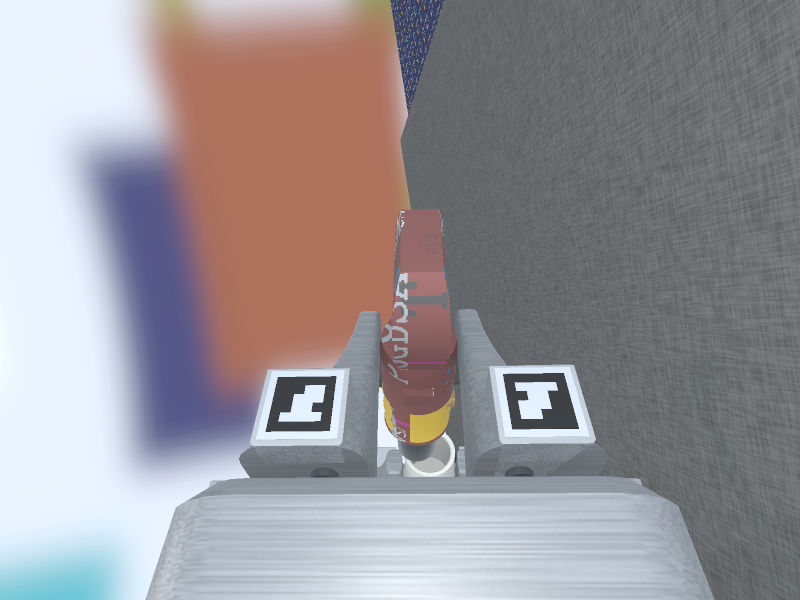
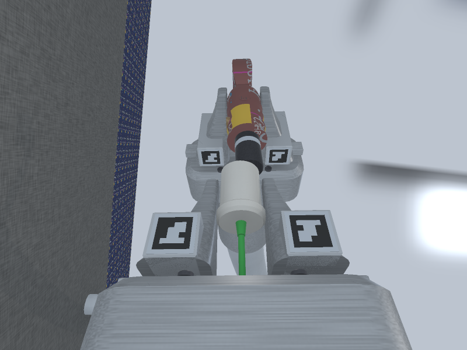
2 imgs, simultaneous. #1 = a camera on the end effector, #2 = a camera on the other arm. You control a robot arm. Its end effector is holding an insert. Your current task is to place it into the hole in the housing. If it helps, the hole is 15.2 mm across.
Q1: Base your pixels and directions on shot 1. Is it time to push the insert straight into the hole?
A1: Not yet. Shift the insert 5 mm right and 2 mm toward the camera. Then slide it straight in.
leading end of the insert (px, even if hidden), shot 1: [416, 444]
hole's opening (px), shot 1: [429, 451]
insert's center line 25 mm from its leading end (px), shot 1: [417, 409]
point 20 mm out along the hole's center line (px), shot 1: [429, 424]
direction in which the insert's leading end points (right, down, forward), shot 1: [0.01, 0.69, 0.73]
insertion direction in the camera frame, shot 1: [0.04, 0.68, 0.73]
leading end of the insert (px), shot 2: [249, 169]
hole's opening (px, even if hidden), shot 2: [240, 174]
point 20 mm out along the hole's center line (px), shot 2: [239, 146]
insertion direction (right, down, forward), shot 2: [0.00, 0.74, -0.68]
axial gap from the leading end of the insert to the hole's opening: 1 mm
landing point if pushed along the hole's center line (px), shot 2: [249, 170]
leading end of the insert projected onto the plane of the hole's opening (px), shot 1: [416, 445]

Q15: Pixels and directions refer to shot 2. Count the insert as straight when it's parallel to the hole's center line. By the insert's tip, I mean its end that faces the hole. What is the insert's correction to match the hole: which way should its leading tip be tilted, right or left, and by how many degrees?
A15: Left, 1.5 degrees

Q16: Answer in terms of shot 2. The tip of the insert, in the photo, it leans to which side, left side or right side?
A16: right

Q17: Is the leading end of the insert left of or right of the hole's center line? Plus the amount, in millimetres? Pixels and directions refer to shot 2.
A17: 5 mm right

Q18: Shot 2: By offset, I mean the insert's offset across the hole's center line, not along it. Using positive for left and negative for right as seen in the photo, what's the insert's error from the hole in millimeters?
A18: -5 mm
